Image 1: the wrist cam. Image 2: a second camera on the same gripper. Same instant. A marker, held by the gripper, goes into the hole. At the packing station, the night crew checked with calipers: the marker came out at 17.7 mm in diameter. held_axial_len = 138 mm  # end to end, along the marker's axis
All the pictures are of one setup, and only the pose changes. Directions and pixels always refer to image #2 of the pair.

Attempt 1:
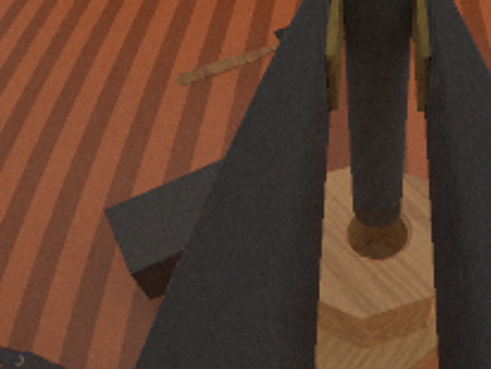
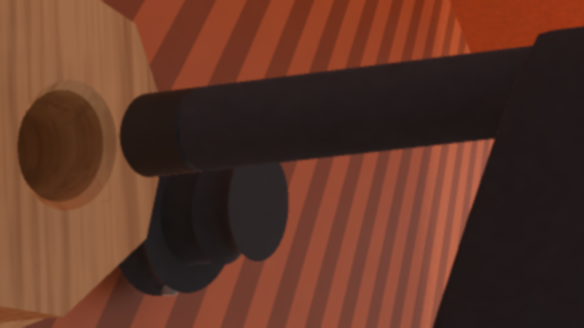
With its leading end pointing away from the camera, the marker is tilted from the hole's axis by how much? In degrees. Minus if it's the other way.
0

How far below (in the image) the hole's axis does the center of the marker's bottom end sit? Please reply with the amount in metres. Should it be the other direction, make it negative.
0.0000

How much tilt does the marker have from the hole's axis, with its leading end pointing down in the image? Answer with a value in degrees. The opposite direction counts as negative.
0
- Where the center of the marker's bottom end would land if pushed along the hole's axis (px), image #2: (71, 144)

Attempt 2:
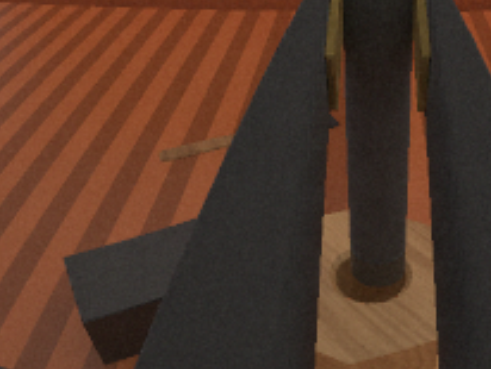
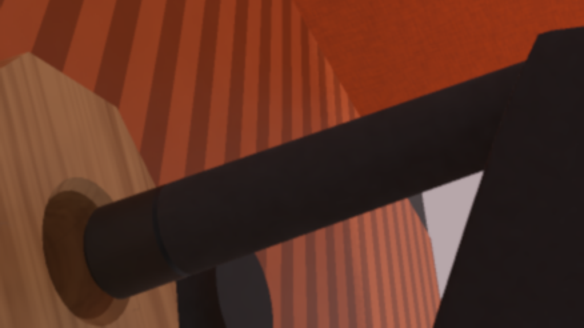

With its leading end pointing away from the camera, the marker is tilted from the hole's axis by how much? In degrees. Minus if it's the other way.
0

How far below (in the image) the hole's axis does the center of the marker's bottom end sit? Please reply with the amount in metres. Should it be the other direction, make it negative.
+0.0017

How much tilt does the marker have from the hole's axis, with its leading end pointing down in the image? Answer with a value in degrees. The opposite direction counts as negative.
0
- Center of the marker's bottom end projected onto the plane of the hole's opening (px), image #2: (99, 256)
